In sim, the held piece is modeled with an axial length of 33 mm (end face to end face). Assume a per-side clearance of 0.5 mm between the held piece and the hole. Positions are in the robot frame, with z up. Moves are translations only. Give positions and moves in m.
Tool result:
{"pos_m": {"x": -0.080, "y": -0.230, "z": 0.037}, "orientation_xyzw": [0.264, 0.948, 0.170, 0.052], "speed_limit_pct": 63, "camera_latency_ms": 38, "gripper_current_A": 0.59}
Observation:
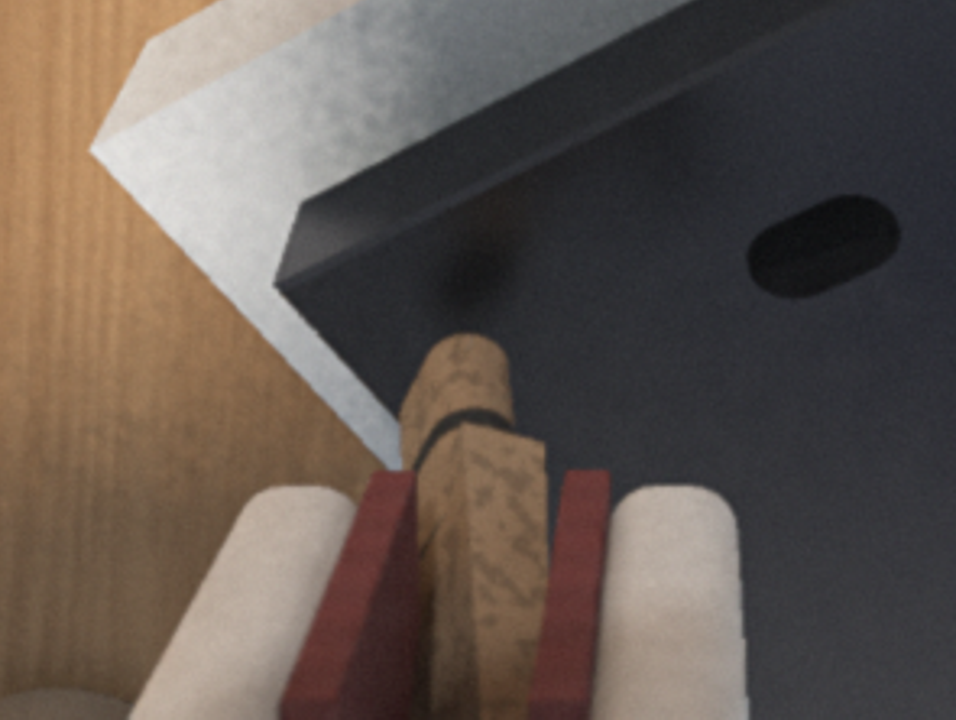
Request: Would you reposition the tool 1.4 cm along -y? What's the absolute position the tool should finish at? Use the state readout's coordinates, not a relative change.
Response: {"x": -0.080, "y": -0.244, "z": 0.037}
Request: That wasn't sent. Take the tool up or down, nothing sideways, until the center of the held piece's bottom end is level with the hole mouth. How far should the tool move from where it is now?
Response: {"x": 0.000, "y": 0.000, "z": -0.004}
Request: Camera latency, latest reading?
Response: 38 ms
